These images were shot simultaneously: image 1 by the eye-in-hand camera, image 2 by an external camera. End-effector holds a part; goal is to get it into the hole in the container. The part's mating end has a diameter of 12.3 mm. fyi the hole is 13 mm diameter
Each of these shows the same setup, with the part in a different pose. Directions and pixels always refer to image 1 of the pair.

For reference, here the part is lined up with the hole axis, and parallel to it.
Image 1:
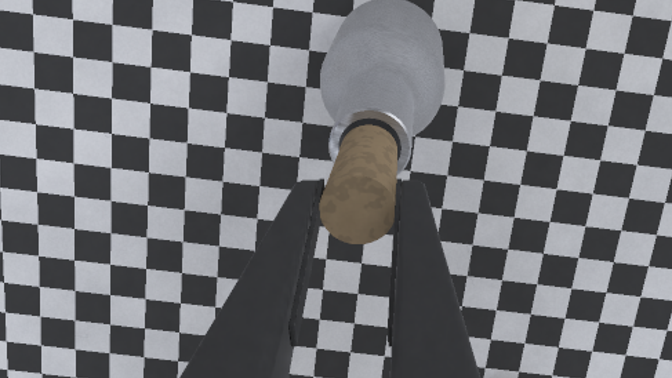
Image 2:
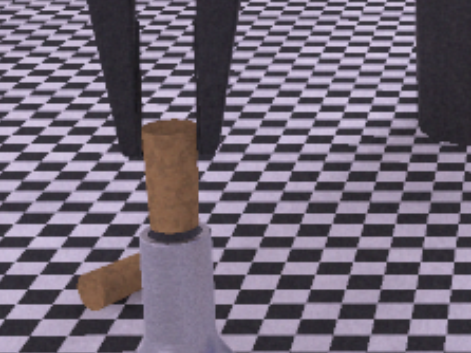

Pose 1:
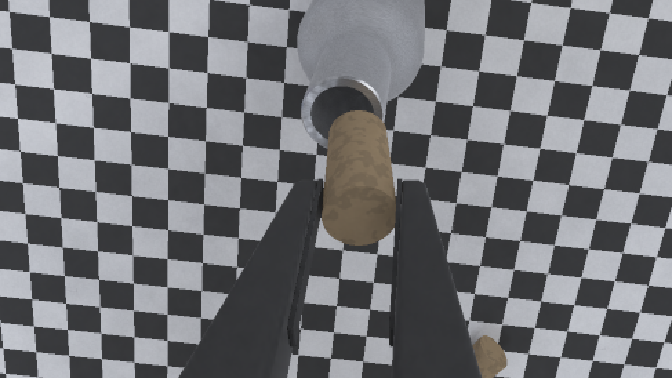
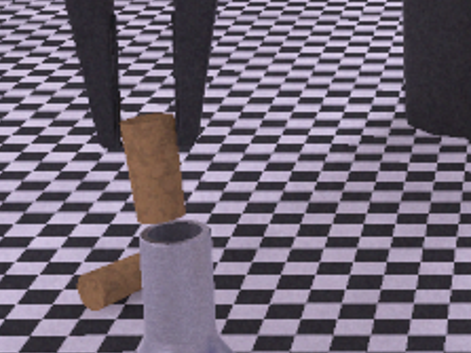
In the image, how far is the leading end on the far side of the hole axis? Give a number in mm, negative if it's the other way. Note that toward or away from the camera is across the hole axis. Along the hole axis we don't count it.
2.2
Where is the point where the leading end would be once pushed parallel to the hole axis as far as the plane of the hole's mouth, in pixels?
(359, 128)

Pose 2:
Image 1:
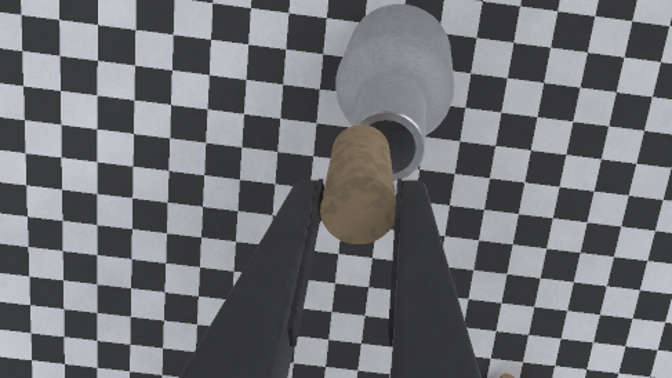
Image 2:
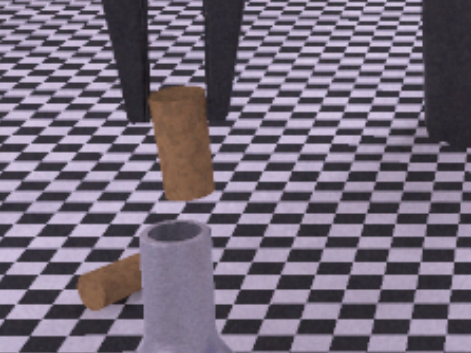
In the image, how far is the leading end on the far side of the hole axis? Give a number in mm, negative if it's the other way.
-3.3
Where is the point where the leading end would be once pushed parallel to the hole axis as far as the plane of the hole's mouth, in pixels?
(365, 130)
